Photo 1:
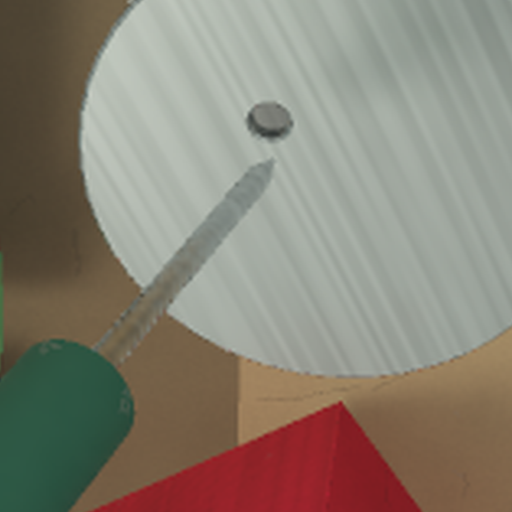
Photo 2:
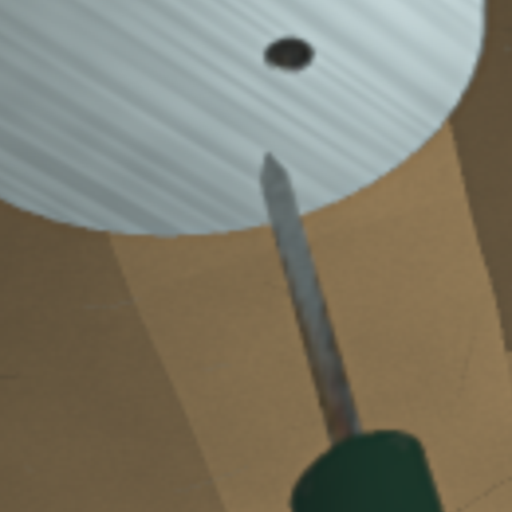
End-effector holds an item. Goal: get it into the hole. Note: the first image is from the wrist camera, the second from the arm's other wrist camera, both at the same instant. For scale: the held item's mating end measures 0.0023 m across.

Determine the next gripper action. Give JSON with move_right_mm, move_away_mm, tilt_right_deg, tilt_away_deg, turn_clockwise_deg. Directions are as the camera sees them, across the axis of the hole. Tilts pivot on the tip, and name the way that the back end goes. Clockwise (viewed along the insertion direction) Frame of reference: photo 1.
{"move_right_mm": -1.1, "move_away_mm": 2.2, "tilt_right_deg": 15, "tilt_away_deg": -1, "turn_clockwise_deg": 0}
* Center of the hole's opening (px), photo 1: (269, 122)
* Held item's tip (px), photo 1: (273, 160)
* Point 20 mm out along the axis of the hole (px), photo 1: (244, 230)
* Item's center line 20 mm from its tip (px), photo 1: (182, 266)
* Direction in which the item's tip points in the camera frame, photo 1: [0.45, -0.59, 0.67]
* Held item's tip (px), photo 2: (267, 153)
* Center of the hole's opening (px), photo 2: (288, 55)
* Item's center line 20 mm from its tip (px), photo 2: (309, 304)
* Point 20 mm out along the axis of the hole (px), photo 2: (266, 207)
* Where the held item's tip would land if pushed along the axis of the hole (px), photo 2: (279, 74)
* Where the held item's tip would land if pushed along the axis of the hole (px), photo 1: (285, 105)
